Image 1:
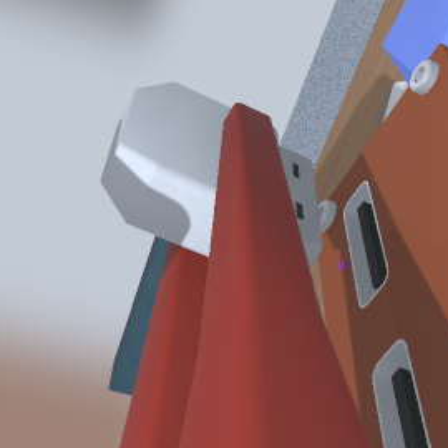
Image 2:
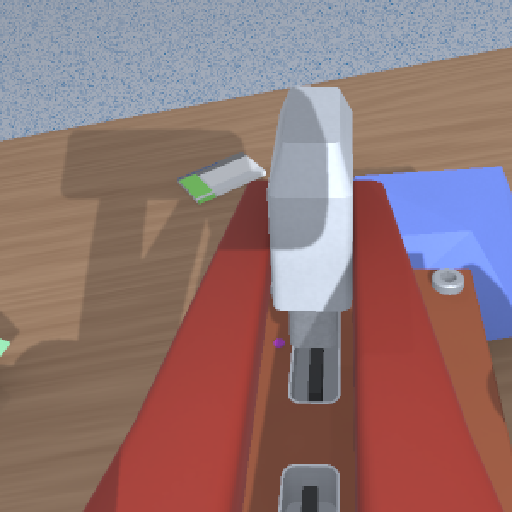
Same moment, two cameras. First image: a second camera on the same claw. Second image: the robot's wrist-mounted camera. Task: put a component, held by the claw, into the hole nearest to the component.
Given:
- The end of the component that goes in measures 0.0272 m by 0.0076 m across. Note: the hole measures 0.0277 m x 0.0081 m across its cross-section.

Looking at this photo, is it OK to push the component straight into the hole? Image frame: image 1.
Yes. It's lined up and straight, so push it straight in.
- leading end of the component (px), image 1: [306, 214]
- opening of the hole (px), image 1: [363, 239]
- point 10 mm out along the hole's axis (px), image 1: [315, 218]
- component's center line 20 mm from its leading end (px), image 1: [204, 170]
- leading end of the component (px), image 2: [315, 294]
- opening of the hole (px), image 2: [316, 344]
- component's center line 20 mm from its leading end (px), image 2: [314, 199]
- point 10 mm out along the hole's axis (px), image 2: [315, 302]
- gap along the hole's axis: 12 mm
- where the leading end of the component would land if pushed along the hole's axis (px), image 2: [316, 344]
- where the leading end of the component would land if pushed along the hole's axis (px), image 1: [364, 239]
